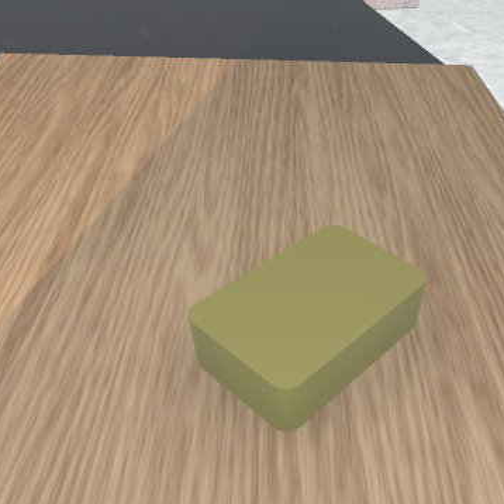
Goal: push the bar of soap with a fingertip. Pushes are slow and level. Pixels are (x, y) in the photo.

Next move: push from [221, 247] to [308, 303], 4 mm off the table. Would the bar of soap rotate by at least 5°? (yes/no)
yes
